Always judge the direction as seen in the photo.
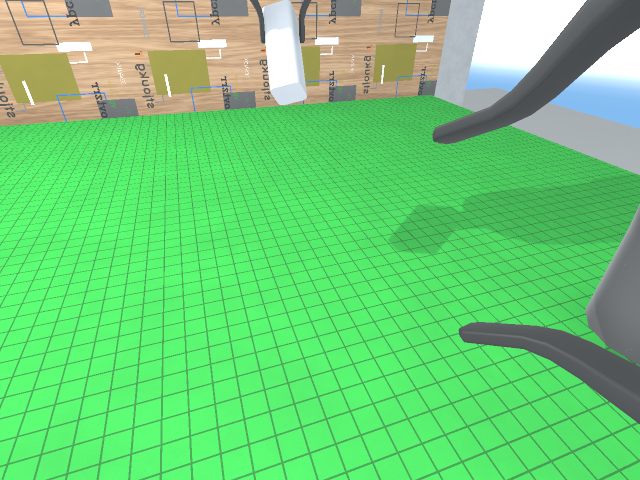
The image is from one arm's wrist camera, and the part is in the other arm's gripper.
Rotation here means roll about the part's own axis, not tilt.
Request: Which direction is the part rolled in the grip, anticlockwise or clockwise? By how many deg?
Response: anticlockwise, 22°

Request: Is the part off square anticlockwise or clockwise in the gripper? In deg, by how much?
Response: anticlockwise, 22°
